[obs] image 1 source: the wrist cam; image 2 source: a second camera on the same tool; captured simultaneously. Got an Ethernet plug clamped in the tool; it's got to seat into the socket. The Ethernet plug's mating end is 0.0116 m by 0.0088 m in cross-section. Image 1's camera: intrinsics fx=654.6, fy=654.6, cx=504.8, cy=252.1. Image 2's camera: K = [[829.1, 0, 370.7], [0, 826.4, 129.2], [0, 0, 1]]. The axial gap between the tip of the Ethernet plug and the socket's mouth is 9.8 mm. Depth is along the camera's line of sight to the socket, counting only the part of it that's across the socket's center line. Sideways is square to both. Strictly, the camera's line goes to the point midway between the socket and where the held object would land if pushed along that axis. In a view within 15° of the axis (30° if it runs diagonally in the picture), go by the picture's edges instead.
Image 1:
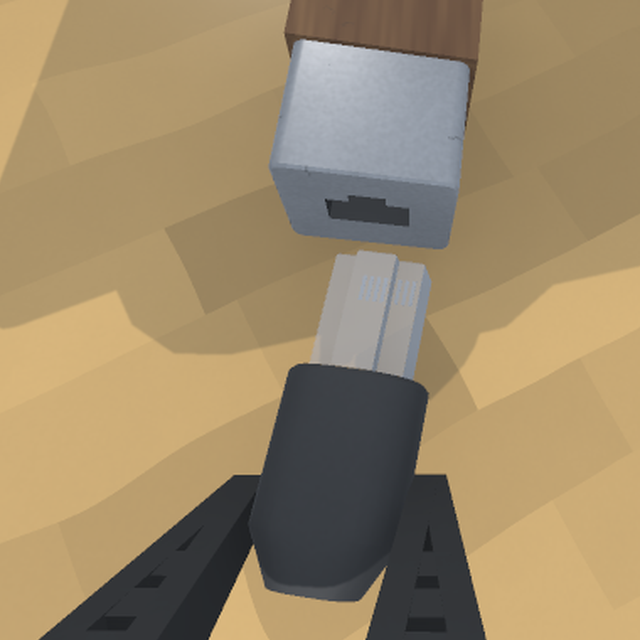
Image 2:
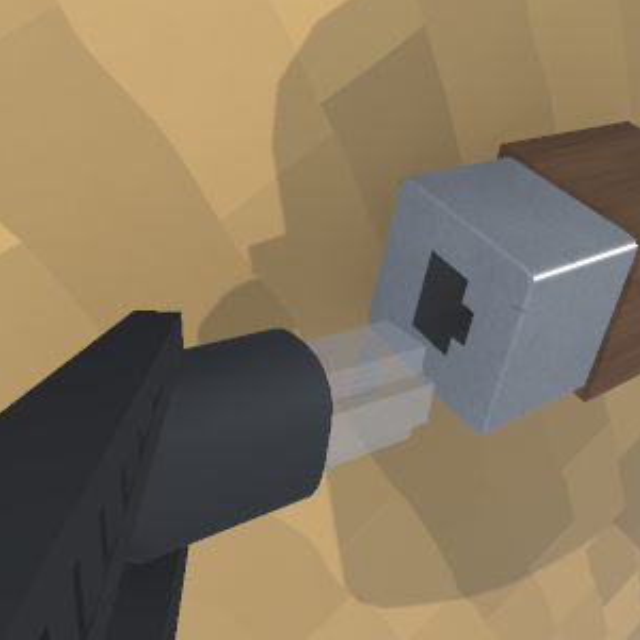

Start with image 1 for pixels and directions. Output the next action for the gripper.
Swing the Ethernet plug's back end 4.9° right, pivoting on its leading end. Turn it 10.4° clockwise, as seen from its back end. Shift the Ethernet plug 3.4 mm left and 5.8 mm away from the camera. Then push it straight in.
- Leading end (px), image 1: [386, 266]
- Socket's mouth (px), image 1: [368, 213]
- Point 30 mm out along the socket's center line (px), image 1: [338, 424]
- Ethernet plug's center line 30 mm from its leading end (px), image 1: [333, 505]
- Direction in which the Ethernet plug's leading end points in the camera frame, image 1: [0.14, -0.92, 0.37]
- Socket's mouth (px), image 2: [439, 303]
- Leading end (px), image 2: [400, 377]
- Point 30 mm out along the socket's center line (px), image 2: [225, 373]
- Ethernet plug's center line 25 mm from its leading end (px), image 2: [206, 437]
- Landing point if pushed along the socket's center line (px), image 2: [461, 354]
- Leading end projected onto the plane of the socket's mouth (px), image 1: [394, 200]
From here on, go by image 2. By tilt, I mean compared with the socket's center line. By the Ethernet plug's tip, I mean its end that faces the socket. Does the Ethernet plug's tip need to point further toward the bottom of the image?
No
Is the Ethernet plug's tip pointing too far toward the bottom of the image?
Yes
